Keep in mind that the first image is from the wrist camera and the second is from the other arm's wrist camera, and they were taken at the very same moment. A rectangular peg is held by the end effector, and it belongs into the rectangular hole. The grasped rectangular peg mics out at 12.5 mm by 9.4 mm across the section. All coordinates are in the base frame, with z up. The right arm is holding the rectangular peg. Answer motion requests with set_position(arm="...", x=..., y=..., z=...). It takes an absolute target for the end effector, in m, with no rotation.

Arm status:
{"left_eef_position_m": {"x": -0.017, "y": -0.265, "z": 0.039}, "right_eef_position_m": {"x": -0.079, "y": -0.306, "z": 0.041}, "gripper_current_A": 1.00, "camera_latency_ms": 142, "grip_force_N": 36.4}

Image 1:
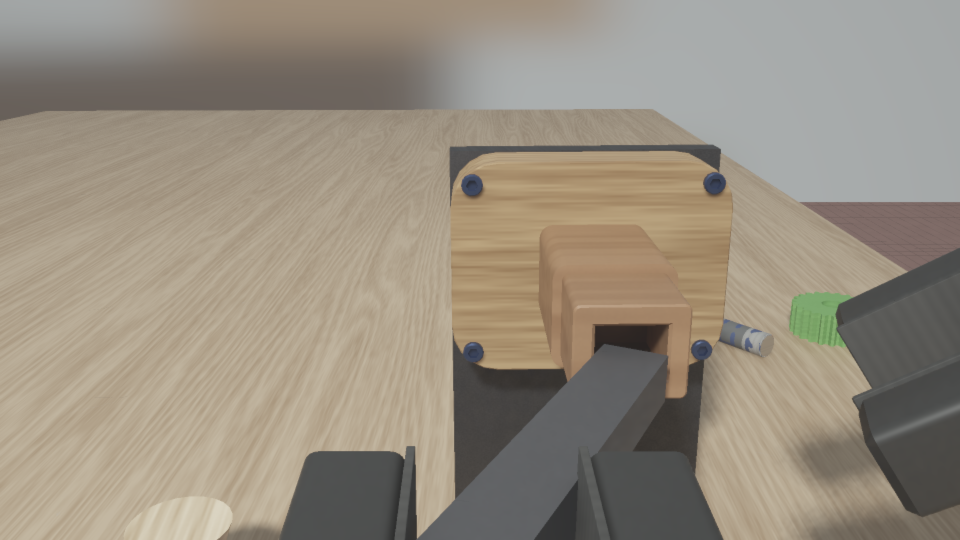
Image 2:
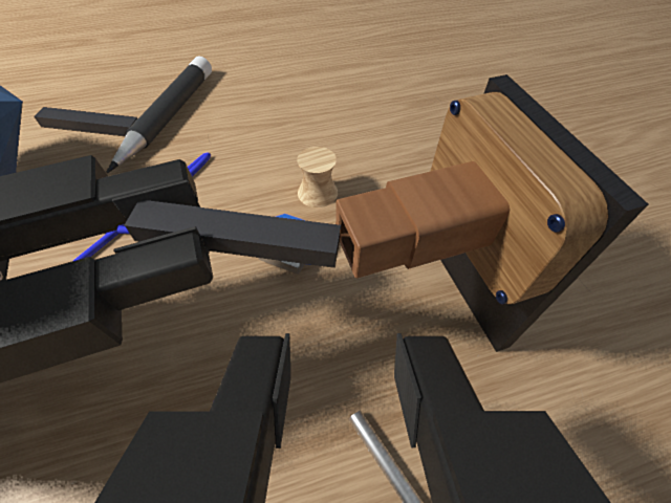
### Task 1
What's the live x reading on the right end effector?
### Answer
-0.079
